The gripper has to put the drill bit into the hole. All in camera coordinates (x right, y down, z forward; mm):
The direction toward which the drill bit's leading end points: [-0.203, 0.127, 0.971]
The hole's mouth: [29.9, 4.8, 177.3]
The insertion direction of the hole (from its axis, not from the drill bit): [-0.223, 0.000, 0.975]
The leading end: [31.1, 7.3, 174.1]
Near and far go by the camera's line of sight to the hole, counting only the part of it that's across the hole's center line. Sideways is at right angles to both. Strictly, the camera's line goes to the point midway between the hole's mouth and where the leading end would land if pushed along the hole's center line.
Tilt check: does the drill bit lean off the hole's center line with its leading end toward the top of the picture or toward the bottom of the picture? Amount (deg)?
7 degrees down

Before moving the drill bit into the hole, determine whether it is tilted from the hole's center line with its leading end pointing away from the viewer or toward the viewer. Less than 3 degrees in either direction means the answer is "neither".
neither

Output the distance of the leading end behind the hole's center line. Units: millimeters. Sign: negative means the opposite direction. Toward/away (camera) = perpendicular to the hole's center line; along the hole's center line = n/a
0.7

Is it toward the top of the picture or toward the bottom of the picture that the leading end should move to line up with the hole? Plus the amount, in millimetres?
2.4 mm up
